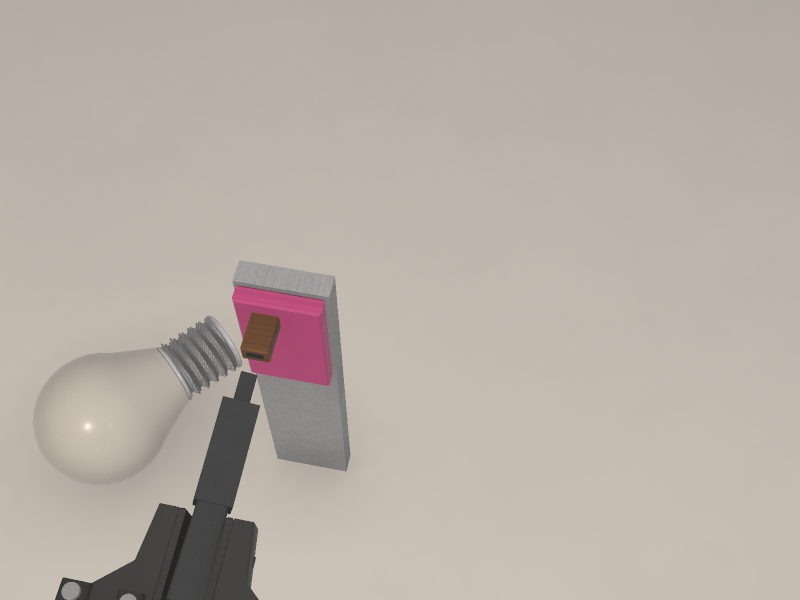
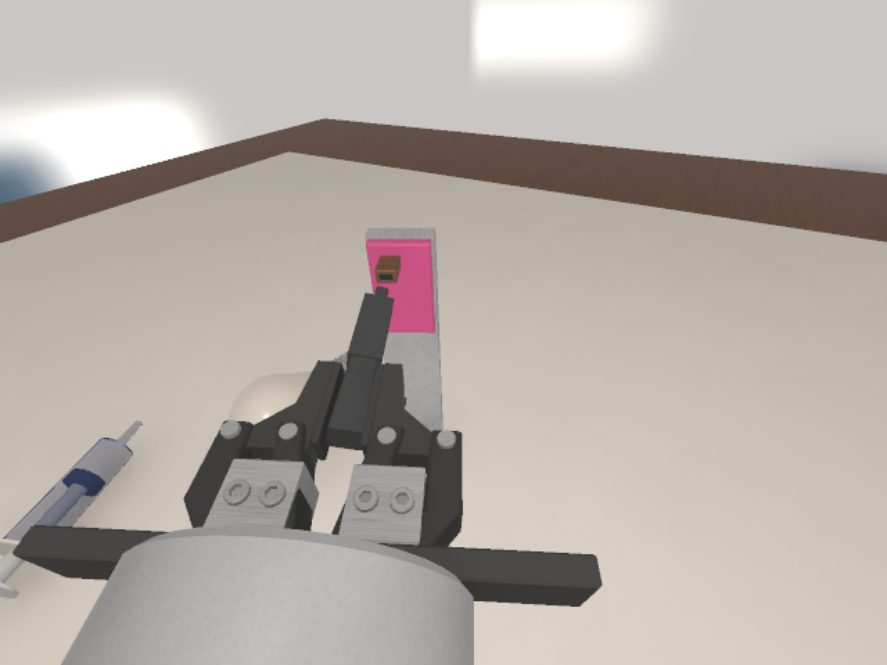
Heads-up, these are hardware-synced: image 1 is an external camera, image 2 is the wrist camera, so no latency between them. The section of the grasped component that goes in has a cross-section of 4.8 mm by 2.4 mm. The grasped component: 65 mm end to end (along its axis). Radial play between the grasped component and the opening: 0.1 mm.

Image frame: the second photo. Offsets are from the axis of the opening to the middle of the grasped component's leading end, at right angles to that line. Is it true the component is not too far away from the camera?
No
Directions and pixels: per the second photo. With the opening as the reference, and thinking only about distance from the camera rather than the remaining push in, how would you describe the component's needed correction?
Closer to the camera
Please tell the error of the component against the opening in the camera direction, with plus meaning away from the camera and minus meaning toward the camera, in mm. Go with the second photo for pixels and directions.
+3 mm
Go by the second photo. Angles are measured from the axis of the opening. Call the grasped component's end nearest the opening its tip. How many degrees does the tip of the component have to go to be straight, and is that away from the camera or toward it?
6°, away from the camera
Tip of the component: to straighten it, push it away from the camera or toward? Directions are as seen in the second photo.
Away
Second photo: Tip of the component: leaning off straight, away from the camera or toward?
Toward
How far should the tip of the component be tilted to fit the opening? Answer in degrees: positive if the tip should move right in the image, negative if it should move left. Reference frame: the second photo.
+2°
